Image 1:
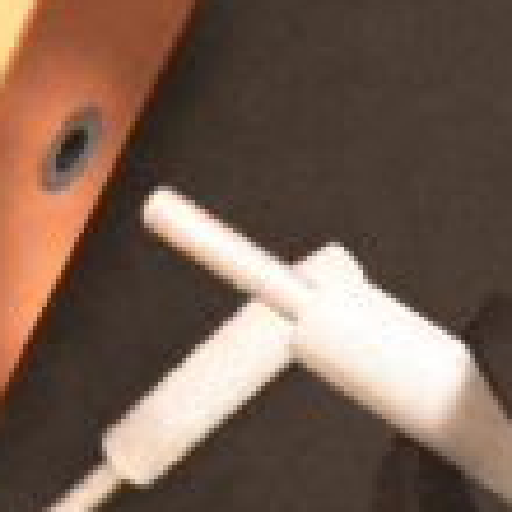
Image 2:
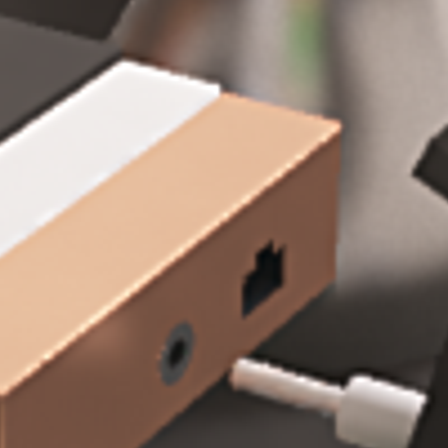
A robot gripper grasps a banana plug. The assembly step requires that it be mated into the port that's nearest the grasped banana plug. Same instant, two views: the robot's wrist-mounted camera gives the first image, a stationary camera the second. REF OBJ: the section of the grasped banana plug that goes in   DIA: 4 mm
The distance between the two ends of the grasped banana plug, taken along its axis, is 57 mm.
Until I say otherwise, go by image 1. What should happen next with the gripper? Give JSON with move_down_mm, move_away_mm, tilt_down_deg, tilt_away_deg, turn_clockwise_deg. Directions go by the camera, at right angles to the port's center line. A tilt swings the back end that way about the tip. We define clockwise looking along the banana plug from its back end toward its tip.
{"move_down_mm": -0.1, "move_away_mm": 0.0, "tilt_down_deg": 0, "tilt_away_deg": 0, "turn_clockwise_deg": 0}
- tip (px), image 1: (151, 204)
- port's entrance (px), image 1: (71, 149)
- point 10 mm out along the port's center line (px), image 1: (157, 206)
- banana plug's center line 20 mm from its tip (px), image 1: (334, 323)
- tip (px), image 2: (235, 372)
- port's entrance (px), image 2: (176, 353)
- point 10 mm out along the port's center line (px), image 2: (239, 373)
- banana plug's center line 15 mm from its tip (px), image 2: (332, 402)
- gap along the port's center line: 0.0094 m
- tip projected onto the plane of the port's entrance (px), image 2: (176, 354)
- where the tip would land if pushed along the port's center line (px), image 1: (70, 151)
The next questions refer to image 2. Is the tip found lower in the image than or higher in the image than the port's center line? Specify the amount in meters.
0.0000 m
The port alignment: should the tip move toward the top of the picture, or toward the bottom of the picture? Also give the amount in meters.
0.0000 m
